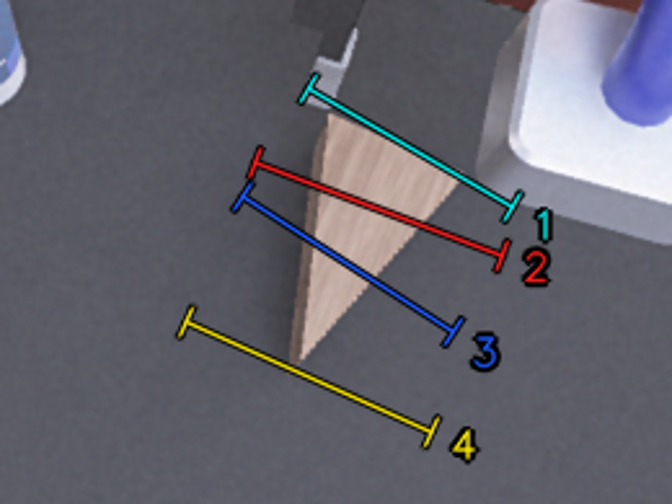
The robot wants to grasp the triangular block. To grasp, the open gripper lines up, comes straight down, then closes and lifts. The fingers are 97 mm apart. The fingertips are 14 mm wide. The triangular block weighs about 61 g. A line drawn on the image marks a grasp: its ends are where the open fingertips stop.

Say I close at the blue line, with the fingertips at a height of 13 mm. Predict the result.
It's held firmly, and lifts cleanly.
